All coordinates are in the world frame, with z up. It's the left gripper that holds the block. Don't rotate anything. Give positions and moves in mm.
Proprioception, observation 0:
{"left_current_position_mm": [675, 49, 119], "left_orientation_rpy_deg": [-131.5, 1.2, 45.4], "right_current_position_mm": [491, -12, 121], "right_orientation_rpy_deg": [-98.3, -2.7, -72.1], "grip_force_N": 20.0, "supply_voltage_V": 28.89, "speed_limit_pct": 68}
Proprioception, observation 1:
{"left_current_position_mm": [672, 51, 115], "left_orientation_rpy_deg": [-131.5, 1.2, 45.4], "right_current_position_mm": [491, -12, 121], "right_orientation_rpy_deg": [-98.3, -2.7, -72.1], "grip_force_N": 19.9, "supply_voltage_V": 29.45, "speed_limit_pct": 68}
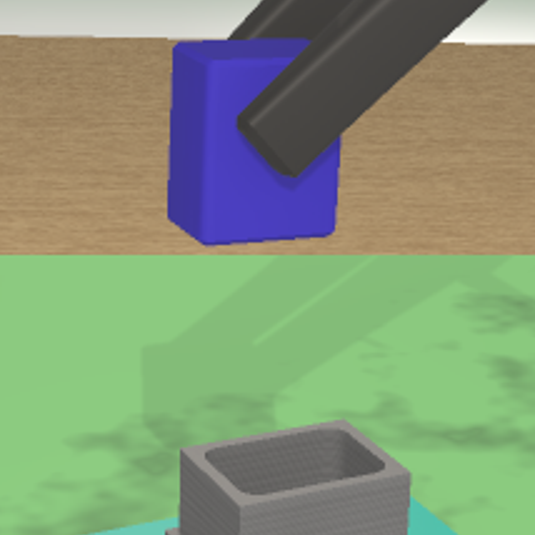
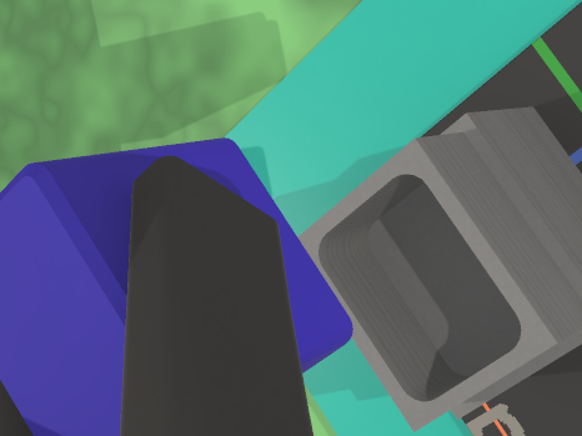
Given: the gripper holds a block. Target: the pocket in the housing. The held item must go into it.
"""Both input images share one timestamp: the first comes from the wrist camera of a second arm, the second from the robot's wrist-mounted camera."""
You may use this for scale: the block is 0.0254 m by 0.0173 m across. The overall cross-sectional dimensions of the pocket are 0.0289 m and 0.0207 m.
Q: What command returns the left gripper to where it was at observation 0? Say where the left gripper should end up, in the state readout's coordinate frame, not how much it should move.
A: [675, 49, 119]
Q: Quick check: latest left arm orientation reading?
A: [-131.5, 1.2, 45.4]
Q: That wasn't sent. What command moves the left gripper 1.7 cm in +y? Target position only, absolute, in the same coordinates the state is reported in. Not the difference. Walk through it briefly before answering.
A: Now at [672, 51, 115]
Move by [0, 17, 0]
x: 672 + 0 = 672
y: 51 + 17 = 68
z: 115 + 0 = 115
Final answer: [672, 68, 115]
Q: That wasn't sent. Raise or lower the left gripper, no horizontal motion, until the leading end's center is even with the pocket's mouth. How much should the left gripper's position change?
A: [0, 0, -43]
